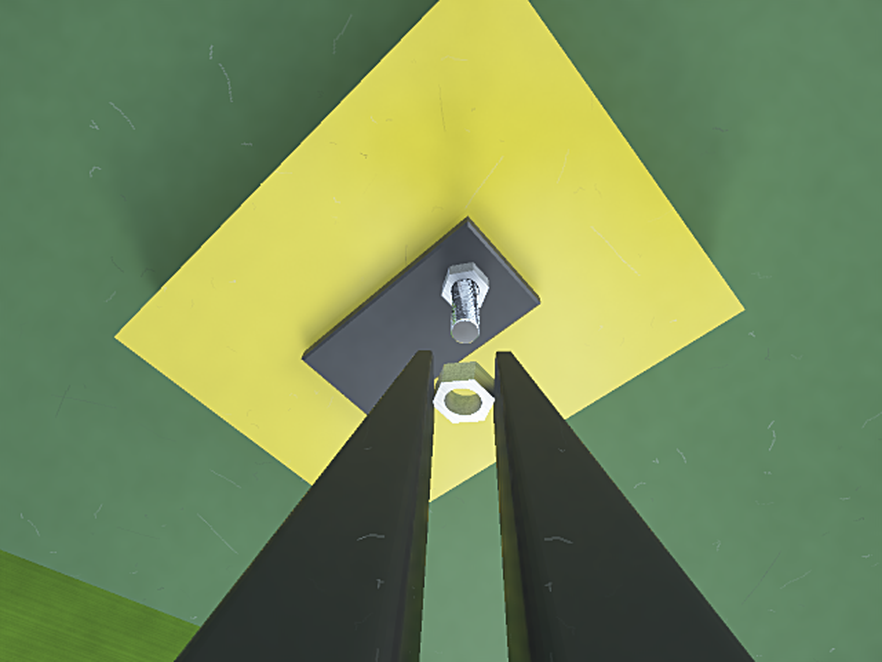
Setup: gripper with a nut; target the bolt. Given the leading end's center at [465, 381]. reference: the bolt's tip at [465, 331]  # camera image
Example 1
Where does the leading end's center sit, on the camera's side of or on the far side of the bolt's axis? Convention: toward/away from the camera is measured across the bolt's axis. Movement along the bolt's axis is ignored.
far side
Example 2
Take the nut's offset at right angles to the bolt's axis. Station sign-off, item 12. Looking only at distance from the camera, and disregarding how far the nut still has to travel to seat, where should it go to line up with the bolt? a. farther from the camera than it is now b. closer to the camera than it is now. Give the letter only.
b
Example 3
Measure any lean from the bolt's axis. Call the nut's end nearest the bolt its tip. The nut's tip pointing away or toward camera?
toward
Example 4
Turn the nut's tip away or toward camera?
away
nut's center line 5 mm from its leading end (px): [463, 401]
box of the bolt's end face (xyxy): [450, 319, 479, 344]
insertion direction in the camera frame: [0.04, -0.50, 0.86]
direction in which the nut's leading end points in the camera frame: [0.11, -0.60, 0.79]
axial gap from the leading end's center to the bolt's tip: 16 mm
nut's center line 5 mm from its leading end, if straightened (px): [465, 399]
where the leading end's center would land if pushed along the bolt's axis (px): [465, 335]
